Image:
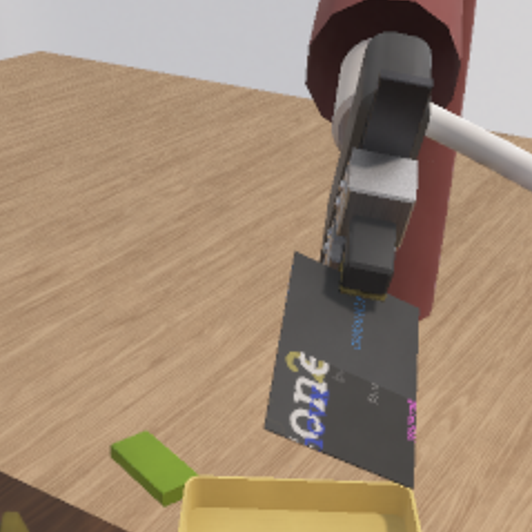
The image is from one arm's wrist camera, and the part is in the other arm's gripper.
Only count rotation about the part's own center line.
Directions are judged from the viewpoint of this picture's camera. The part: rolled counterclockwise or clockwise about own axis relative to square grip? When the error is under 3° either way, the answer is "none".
Clockwise
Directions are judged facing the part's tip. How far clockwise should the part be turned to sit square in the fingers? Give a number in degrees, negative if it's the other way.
-17.0
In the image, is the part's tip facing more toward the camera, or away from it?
Toward
